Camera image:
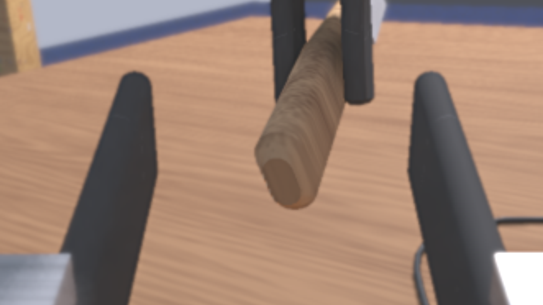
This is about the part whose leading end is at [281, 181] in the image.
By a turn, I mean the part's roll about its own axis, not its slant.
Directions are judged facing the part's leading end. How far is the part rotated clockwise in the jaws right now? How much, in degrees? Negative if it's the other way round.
-15

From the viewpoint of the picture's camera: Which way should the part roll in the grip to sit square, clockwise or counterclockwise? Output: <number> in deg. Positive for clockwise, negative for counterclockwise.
+15

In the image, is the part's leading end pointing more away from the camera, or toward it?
Toward
